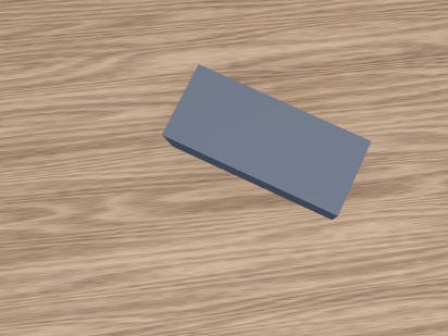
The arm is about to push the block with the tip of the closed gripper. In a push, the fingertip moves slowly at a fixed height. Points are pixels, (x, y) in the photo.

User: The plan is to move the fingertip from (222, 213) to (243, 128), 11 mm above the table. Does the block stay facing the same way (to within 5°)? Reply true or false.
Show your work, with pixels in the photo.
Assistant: In the photo, it goes mostly up.
The center of mass is at (267, 144).
The push's line passes left of the center of mass.
Pushing up, left of the center of mass, turns it clockwise.
Answer: false
